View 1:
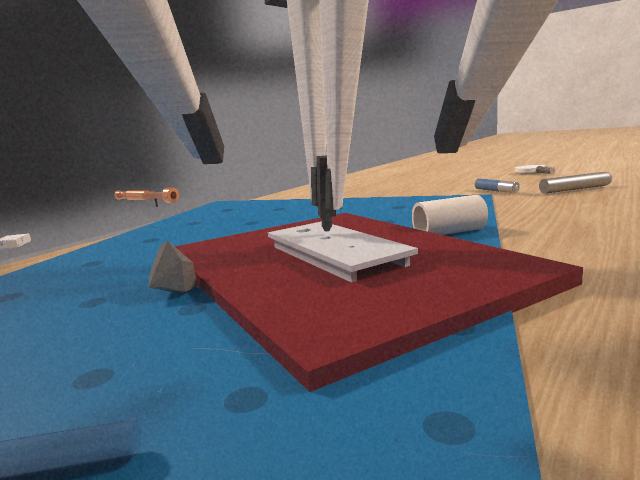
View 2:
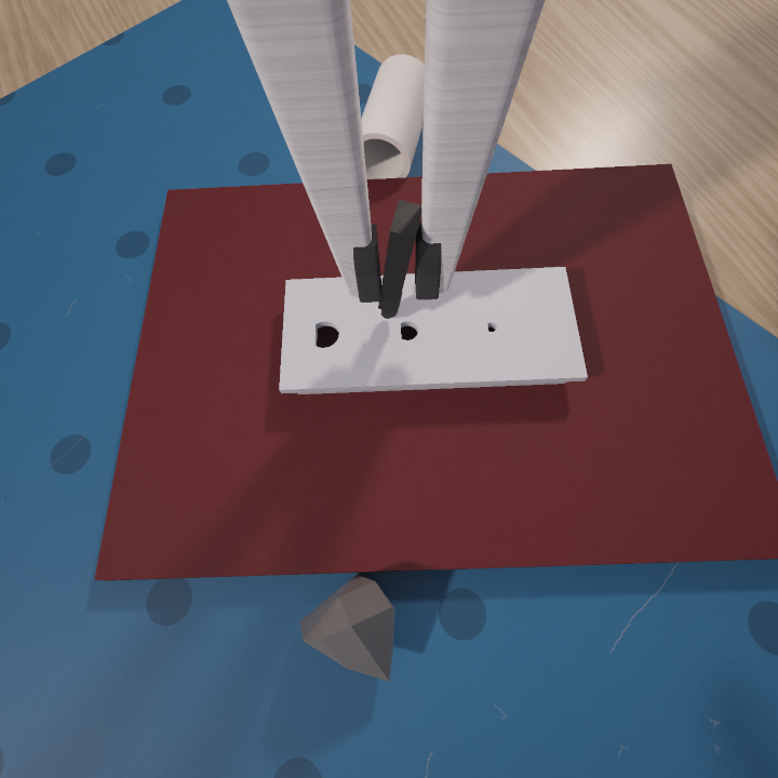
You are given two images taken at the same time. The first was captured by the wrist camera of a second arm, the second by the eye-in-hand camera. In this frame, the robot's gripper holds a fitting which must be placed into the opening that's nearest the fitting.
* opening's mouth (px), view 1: (325, 237)
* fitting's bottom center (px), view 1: (326, 230)
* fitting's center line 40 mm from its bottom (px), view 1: (326, 158)
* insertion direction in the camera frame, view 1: [0.08, 0.96, 0.25]
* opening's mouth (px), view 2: (407, 330)
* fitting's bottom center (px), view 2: (387, 314)
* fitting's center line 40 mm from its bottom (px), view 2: (406, 221)
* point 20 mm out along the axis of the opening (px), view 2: (407, 292)
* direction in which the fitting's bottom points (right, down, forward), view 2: [-0.11, 0.37, 0.92]
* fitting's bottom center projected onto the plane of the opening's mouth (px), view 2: (387, 318)
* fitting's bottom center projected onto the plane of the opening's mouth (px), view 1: (327, 234)
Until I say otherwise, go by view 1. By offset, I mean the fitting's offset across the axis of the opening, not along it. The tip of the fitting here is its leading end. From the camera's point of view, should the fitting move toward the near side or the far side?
Toward the near side.
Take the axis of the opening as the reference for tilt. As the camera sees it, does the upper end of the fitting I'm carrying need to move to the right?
No
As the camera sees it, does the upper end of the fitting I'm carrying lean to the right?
Yes
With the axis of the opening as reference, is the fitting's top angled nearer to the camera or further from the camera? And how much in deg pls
nearer, 8°
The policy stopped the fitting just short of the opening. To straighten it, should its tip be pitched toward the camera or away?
Its tip should be pitched toward the camera.
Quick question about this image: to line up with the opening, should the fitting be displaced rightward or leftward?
It should be displaced leftward.
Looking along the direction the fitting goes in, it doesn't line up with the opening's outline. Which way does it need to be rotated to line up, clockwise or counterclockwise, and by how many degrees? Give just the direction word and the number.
counterclockwise 14
